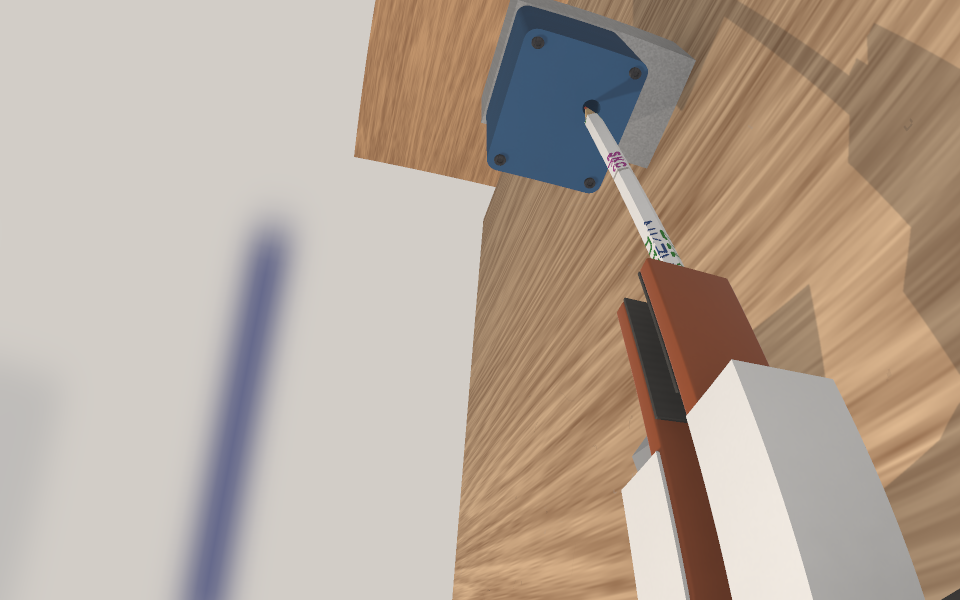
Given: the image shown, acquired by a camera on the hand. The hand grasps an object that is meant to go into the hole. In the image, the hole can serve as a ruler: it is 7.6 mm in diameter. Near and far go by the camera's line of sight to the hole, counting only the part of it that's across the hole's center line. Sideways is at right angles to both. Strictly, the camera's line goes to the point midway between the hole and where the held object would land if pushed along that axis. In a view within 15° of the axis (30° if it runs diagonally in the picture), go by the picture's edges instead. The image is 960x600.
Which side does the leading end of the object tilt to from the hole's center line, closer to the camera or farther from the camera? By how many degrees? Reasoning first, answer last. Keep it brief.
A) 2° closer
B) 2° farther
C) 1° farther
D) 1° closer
Leading end at (585, 107)
50 mm back along its center line: (616, 163)
If it were straight, that would be at (610, 161)
The difference has a component of 4.2 px farther from the camera
At about 2.67 px/mm, that's 4.2 / 2.67 = 1.6 mm
Its back end leans asin(1.6 / 50) = 2° that way, so its leading end points closer to the camera
Final answer: A
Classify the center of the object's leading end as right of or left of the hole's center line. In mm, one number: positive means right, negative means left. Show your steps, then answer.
Leading end at (585, 107), hole at (591, 108)
Gap along the axis ≈ 1.5 mm
Pushed straight in, it lands at (584, 106)
Its miss has a component of 5.1 px left
Scale that way ≈ 2.42 px/mm
Offset = 5.1 / 2.42 = 2.1 mm
Final answer: -2.1
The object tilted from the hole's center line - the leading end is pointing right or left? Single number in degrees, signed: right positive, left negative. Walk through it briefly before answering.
Leading end at (585, 107)
50 mm back along its center line: (616, 163)
If it were straight, that would be at (610, 161)
The difference has a component of 5.4 px right
At about 3.02 px/mm, that's 5.4 / 3.02 = 1.8 mm
Its back end leans asin(1.8 / 50) = 2° that way, so its leading end points left
Final answer: -2
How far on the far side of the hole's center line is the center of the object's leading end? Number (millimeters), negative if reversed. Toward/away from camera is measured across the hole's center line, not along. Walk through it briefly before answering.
Leading end at (585, 107), hole at (591, 108)
Gap along the axis ≈ 1.5 mm
Pushed straight in, it lands at (584, 106)
Its miss has a component of 4.6 px closer to the camera
Scale that way ≈ 2.25 px/mm
Offset = 4.6 / 2.25 = 2.0 mm
Final answer: -2.0
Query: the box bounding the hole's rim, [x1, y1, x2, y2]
[582, 99, 600, 116]
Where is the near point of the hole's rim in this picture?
(587, 100)
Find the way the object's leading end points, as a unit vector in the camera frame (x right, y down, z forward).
[-0.04, -0.67, 0.74]
